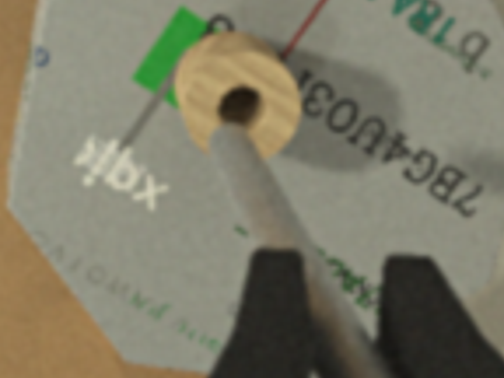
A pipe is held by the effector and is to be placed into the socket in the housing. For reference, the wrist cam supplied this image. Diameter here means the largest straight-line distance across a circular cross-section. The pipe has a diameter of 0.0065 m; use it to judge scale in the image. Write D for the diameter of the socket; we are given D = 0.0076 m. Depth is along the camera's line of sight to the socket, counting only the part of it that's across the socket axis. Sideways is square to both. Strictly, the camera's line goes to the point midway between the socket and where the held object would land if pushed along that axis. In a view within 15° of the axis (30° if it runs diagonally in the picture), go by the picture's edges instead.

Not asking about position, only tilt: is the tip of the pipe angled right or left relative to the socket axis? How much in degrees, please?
1° left
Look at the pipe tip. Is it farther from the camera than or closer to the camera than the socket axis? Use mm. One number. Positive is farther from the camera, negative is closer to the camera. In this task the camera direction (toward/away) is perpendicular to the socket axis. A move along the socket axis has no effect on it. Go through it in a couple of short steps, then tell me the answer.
Tip at (229, 144), socket at (242, 109)
Gap along the axis ≈ 17.8 mm
Pushed straight in, it lands at (214, 110)
Its miss has a component of 11.7 px closer to the camera
Scale that way ≈ 5.95 px/mm
Offset = 11.7 / 5.95 = 2.0 mm
So: -2.0
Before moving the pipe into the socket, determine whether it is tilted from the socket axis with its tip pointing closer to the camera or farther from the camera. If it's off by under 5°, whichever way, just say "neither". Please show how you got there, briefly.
If it were straight, the pipe would be seen about 20° from end-on
It's seen about 17° from end-on
Its back end leans 20 - 17 = 3° closer to the camera, so its tip points farther from the camera
So: neither
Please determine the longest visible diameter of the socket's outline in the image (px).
48
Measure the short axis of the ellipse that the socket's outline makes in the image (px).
45
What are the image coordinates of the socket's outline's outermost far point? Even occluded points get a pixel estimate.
(252, 129)
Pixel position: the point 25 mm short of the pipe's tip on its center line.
(256, 195)
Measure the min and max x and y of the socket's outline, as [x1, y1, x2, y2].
[219, 86, 266, 132]
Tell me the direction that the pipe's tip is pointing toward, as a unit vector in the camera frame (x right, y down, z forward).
[-0.13, -0.28, 0.95]
